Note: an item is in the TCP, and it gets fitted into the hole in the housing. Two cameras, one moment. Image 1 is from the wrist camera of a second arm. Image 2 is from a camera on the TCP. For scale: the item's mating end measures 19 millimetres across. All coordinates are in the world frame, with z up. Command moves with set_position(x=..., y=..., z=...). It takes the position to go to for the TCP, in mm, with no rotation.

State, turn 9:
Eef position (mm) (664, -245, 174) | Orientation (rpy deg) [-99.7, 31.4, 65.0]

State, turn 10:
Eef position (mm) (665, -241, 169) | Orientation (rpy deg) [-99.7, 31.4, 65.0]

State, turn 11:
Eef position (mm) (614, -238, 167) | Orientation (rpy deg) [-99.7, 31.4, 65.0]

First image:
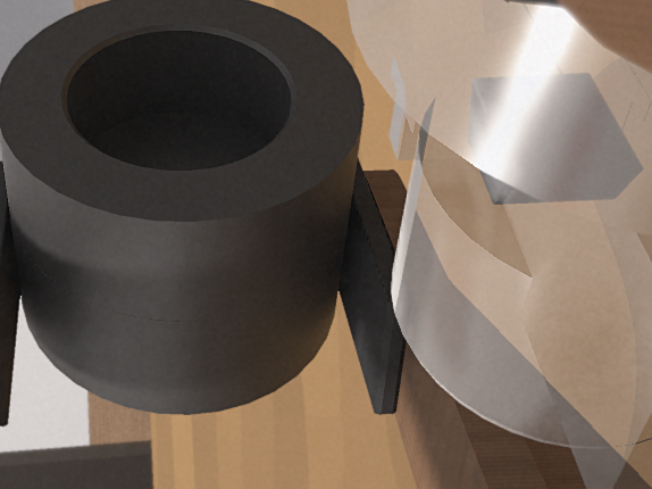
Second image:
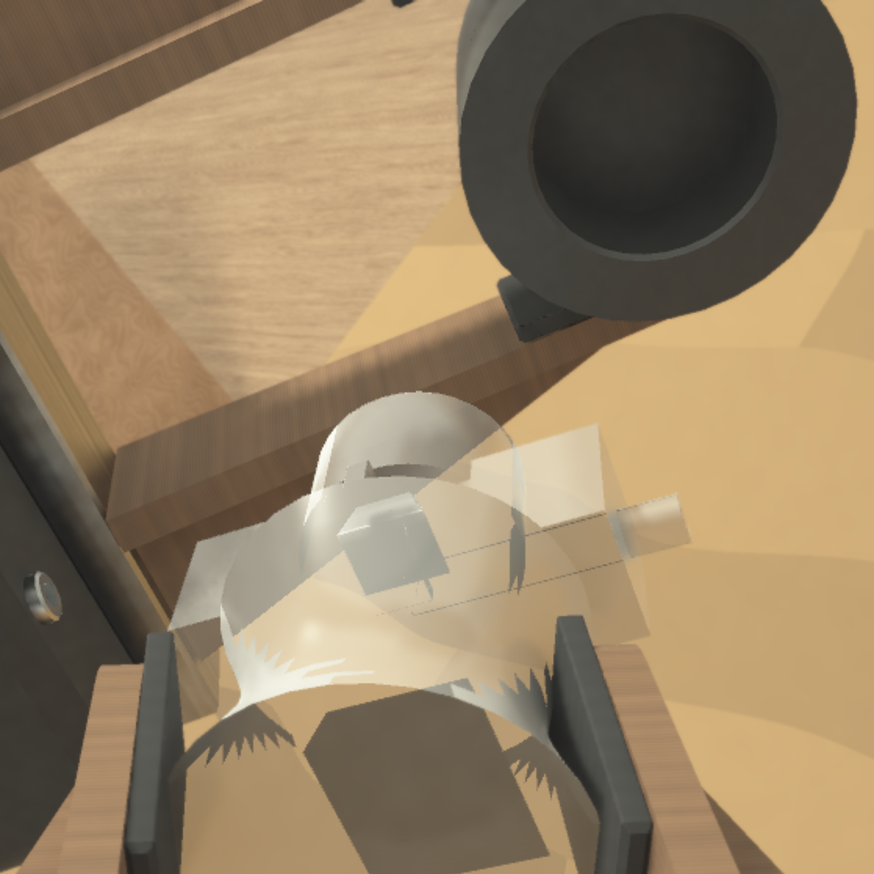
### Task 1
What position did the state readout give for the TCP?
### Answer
(614, -238, 167)
